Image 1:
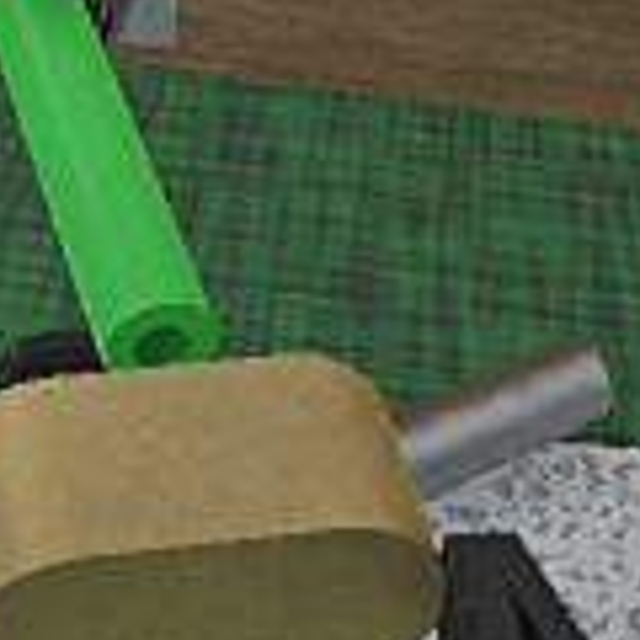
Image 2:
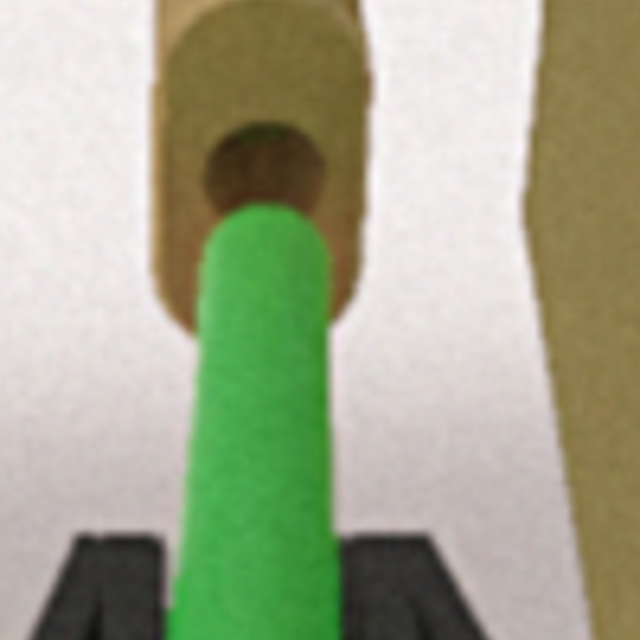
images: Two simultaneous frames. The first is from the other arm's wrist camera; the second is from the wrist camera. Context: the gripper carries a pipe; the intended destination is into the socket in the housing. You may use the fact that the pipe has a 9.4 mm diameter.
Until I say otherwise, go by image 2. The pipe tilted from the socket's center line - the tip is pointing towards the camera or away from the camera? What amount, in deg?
Away, 5°
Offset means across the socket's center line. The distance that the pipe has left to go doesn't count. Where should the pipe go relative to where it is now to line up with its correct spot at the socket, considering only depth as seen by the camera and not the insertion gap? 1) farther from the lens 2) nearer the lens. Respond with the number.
2
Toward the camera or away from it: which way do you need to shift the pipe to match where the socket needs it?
Toward
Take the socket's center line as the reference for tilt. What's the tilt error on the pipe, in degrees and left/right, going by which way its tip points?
2° right
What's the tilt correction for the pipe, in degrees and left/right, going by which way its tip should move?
2° left
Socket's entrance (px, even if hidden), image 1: [159, 448]
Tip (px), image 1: [161, 347]
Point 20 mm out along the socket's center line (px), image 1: [117, 276]
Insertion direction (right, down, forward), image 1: [0.14, 0.58, -0.81]
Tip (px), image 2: [266, 265]
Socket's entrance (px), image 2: [265, 177]
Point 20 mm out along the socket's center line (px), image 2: [273, 303]
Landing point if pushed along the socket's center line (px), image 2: [261, 200]
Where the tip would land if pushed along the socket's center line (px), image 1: [185, 443]
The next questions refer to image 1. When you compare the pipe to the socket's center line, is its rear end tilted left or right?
Left
